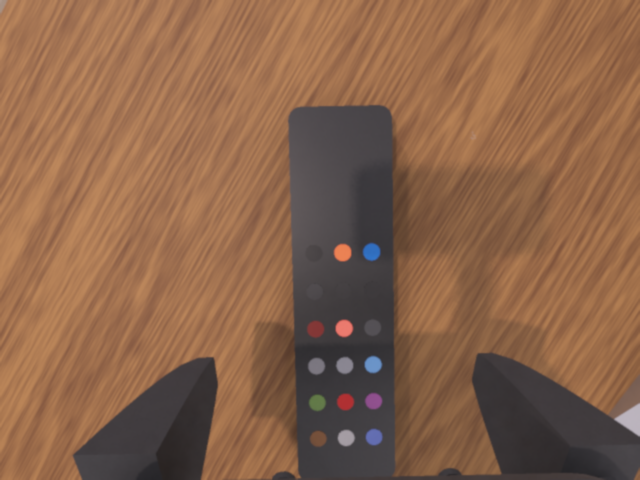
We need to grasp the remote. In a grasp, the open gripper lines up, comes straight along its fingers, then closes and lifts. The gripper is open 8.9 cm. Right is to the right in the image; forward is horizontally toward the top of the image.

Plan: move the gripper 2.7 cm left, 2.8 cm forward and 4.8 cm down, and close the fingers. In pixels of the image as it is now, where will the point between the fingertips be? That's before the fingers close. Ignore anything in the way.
(278, 268)

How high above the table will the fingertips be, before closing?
-0.1 cm

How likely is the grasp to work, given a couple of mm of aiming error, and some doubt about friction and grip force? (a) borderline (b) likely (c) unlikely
c

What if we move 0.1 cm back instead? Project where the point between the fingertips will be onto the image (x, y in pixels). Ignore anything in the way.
(345, 371)

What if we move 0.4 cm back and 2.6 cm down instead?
(340, 352)
